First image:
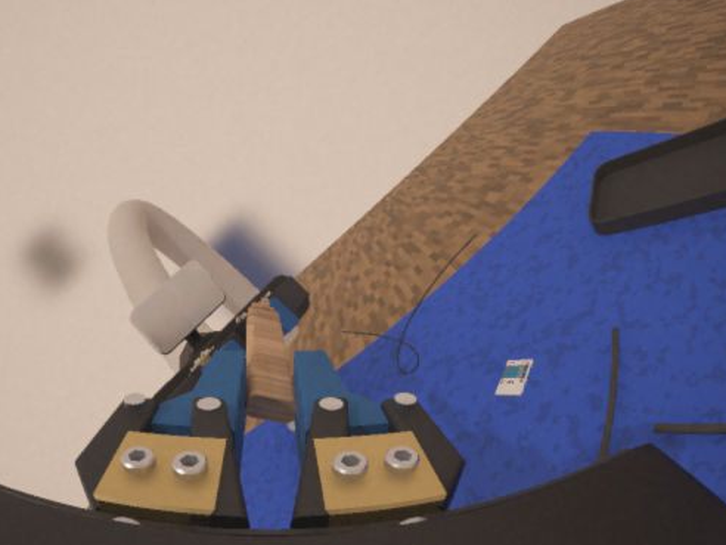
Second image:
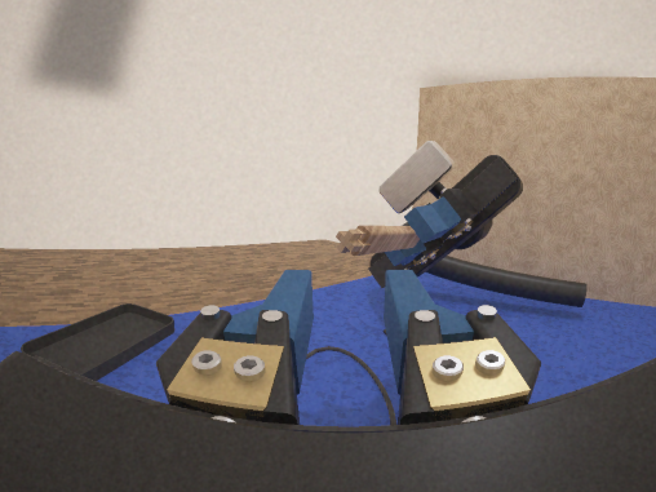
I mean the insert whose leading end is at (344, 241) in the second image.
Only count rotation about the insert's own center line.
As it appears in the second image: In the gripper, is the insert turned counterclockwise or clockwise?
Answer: Counterclockwise
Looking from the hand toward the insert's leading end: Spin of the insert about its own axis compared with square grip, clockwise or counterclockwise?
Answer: Clockwise
